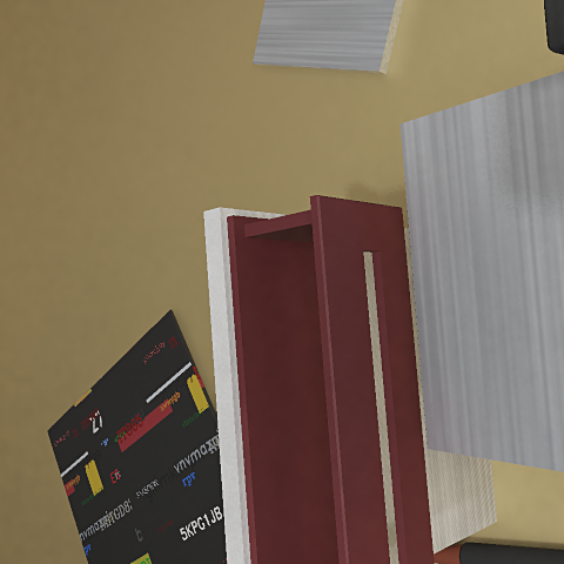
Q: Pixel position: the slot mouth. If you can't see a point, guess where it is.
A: (385,409)
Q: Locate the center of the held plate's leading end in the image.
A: (420,284)
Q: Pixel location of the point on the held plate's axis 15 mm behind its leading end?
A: (484,280)
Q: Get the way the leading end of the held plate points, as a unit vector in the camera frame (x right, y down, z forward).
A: [-0.53, 0.06, 0.84]
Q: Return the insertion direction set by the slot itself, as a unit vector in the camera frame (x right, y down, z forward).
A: [-0.67, 0.10, 0.74]
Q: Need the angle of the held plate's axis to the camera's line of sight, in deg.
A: 51
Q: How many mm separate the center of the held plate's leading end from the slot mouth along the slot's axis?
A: 10 mm
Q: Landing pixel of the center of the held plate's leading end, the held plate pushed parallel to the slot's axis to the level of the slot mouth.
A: (378,289)
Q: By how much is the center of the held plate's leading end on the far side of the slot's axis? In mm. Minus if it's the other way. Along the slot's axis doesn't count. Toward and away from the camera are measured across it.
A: 1
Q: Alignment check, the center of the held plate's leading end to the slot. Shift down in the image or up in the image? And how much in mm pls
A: 26 mm down
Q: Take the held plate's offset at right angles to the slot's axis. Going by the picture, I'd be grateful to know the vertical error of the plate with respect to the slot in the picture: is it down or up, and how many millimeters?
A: Up, 26 mm
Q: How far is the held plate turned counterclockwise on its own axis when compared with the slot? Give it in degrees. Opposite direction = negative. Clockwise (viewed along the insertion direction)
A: 2
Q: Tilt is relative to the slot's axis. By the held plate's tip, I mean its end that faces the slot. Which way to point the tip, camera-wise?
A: Toward the camera.
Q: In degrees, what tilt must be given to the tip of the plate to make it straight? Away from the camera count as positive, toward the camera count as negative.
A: -10°
